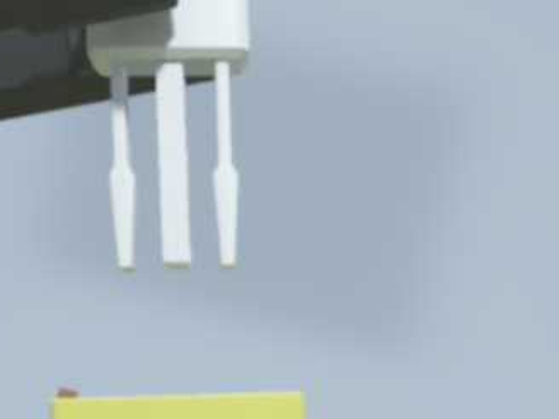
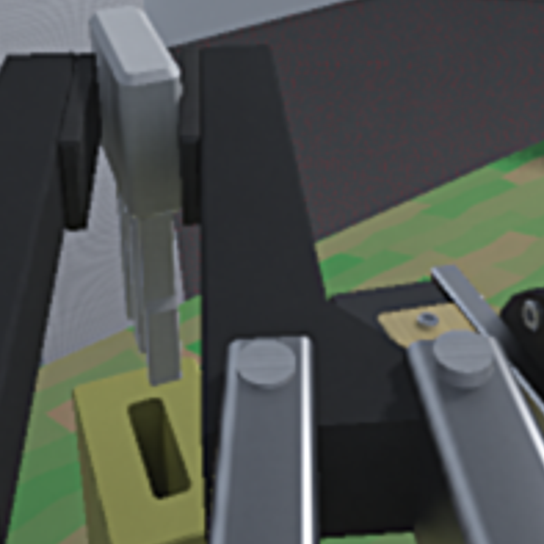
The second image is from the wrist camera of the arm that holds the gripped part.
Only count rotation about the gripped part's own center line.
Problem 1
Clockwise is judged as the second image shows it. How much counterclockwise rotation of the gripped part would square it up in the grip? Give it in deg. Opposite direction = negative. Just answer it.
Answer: -16
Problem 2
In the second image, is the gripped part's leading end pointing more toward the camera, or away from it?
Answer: away
